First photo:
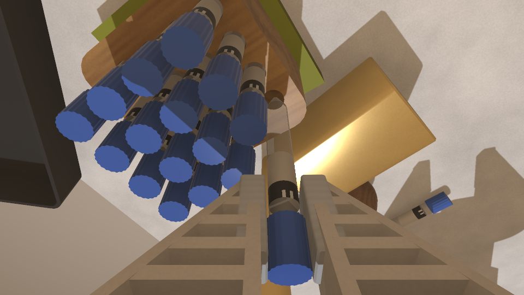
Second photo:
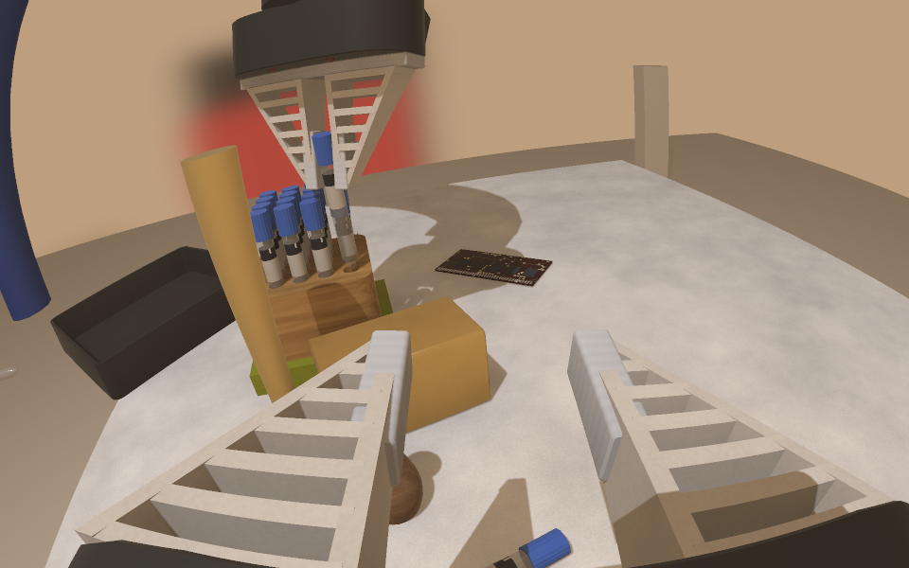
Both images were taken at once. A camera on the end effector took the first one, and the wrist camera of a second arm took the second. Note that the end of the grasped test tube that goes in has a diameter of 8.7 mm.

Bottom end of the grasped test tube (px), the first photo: [275, 99]
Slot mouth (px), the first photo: [273, 99]
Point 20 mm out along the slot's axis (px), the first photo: [273, 125]
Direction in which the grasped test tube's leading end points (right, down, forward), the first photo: [0.00, -0.65, 0.76]
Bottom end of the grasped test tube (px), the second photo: [353, 268]
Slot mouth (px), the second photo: [351, 268]
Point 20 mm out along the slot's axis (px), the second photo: [344, 234]
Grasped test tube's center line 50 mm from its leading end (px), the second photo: [332, 182]
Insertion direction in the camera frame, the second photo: [0.11, 0.89, 0.45]
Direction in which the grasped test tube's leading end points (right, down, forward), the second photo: [0.11, 0.84, 0.53]
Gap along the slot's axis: 0.3 mm
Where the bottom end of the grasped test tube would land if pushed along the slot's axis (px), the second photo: [353, 268]
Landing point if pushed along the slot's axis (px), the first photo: [275, 99]
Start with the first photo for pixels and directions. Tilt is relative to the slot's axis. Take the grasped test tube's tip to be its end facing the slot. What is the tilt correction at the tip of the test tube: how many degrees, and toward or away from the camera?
5° away from the camera
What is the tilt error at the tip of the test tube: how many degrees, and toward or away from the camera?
5° toward the camera
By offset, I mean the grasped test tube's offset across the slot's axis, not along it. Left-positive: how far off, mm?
-0.9 mm
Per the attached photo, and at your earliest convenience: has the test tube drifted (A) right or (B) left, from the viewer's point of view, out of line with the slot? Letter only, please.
A
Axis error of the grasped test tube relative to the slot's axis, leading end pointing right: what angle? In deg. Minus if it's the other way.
-2
